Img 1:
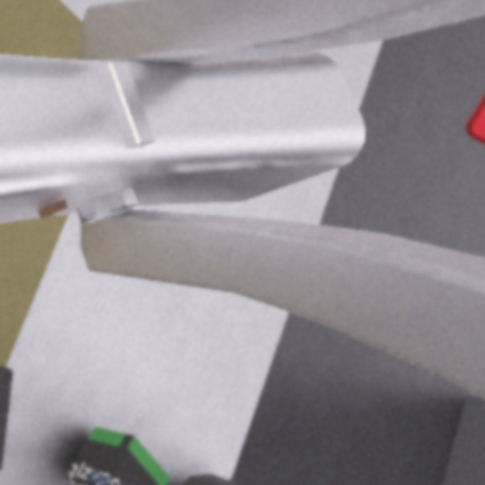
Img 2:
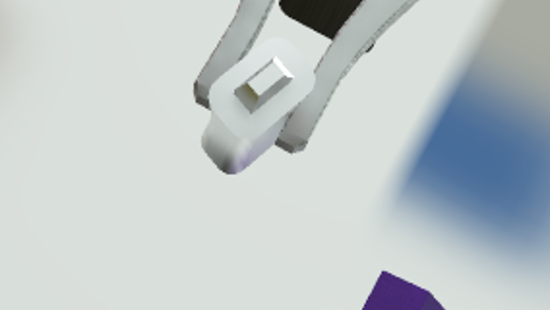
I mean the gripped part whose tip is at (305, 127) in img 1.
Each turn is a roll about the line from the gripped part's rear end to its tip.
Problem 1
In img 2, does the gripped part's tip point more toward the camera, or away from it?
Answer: Toward
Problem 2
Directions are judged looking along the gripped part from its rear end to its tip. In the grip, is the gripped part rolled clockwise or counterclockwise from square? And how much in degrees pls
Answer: Counterclockwise, 21°
